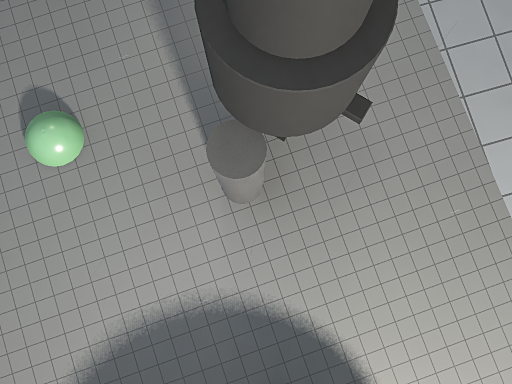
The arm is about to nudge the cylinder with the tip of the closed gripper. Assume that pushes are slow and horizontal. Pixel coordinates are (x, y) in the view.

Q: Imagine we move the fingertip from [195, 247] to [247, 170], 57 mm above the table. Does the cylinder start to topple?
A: Yes
